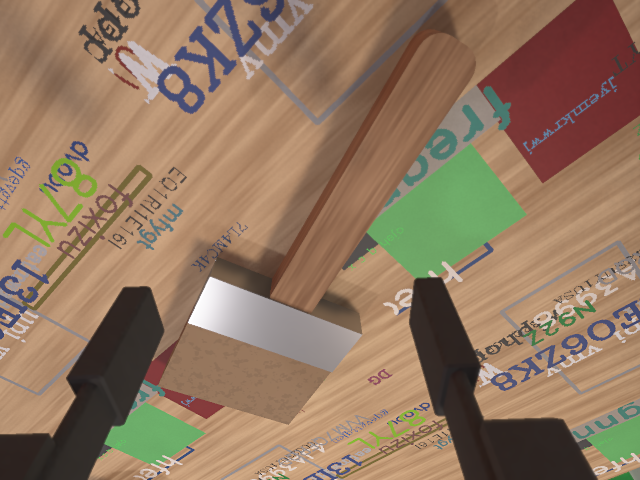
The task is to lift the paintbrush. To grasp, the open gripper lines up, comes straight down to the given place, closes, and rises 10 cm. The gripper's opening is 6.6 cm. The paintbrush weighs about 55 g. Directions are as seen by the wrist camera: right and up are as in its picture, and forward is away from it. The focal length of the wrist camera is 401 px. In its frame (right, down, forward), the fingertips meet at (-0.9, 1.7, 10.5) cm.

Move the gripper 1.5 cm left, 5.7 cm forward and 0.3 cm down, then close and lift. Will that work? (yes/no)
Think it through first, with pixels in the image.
Open fingertips: (179, 292) and (342, 287)
Their height above the table: 0.5 cm
Way in: clear.
The fingers overlap it by 0.8 cm from their tips.
Width at the pads: 5.5 cm
Once gripped, the pads press on it about 20° from head-on.
Weight: about 55 g
Center of mass: (284, 305), 1.1 cm horizontally from the middle of where it's gripped
The pads can hold that.
Answer: yes

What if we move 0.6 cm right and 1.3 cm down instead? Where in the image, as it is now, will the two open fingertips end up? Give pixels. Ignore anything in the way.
(183, 359) and (435, 351)

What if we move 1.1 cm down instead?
(158, 352) and (410, 344)
